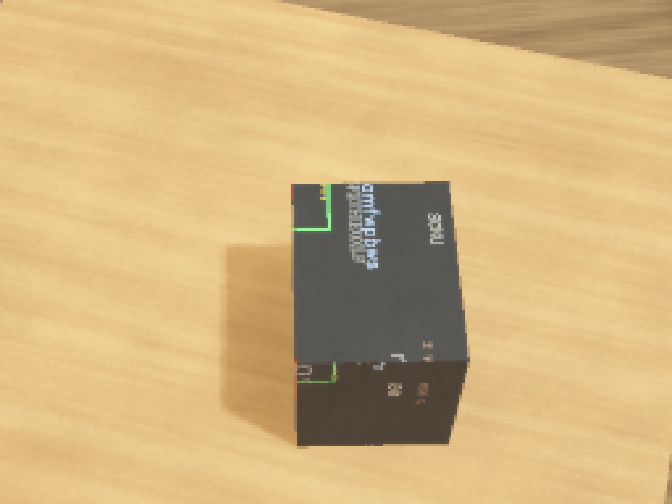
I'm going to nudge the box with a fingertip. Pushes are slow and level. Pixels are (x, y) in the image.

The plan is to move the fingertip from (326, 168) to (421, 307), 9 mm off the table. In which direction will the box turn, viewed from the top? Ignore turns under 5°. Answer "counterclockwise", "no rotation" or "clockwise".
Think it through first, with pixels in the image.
In the image, it goes mostly down.
The center of mass is at (371, 316). Projected to the push's height, it's at (369, 341).
The push's line passes right of the center of mass.
Pushing down, right of the center of mass, turns it clockwise.
Answer: clockwise
